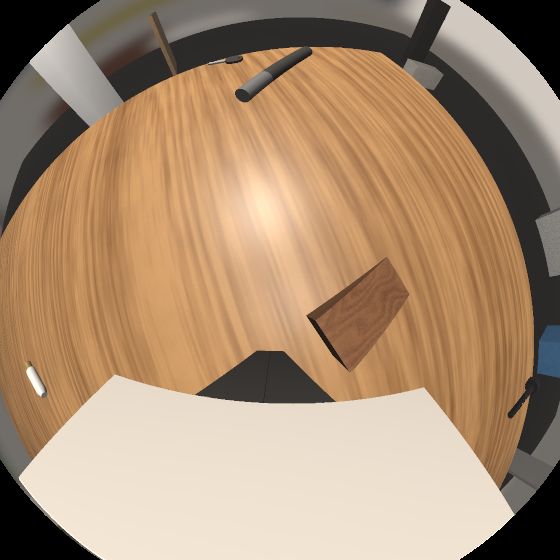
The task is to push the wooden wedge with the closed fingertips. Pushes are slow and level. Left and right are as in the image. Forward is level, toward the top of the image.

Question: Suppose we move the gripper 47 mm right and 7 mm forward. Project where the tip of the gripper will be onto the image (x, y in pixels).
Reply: (356, 339)

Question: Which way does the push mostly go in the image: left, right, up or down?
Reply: right

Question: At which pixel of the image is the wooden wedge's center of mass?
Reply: (357, 314)

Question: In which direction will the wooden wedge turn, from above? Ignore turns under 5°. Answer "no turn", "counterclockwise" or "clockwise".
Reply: counterclockwise

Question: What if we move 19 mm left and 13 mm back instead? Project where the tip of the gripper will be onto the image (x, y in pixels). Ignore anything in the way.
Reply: (236, 375)

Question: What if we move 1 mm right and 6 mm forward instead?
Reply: (272, 342)
